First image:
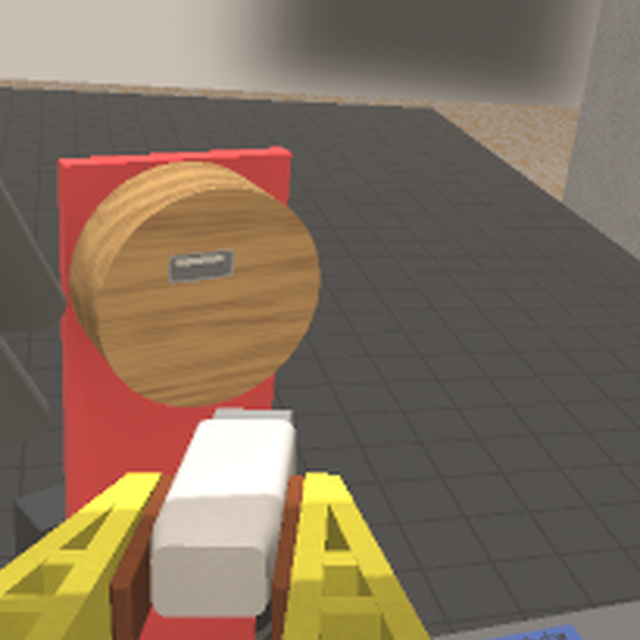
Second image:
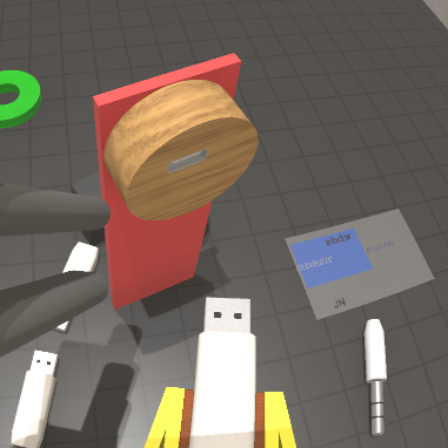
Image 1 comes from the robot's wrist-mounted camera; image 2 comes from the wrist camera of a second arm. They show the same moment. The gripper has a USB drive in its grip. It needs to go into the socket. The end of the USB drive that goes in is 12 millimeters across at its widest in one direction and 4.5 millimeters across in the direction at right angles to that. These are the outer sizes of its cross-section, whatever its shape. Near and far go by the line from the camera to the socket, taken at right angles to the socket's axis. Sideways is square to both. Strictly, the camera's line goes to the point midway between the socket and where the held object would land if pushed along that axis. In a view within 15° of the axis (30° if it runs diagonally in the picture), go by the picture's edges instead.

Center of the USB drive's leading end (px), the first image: (254, 422)
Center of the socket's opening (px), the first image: (201, 266)
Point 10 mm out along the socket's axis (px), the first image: (223, 286)
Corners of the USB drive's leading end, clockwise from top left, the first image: (216, 408), (291, 409), (292, 435), (216, 435)
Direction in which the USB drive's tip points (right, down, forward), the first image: [-0.03, -0.23, 0.97]
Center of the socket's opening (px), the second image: (187, 161)
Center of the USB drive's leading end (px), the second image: (227, 302)
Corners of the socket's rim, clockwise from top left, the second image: (169, 162), (207, 148), (205, 159), (168, 173)
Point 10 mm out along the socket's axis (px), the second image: (204, 186)
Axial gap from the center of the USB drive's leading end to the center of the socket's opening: 41.1 mm
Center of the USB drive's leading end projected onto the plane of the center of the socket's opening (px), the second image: (161, 189)
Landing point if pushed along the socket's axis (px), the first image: (158, 318)
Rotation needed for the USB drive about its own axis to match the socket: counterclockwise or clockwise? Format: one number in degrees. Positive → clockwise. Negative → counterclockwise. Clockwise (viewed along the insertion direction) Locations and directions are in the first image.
2
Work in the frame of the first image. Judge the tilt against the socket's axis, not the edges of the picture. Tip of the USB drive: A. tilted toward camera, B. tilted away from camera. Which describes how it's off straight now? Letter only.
B
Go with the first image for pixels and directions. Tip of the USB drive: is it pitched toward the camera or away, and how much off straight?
Away, 30°
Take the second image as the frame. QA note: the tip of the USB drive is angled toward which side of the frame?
Right
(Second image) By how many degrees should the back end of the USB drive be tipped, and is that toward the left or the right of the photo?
25°, toward the right.
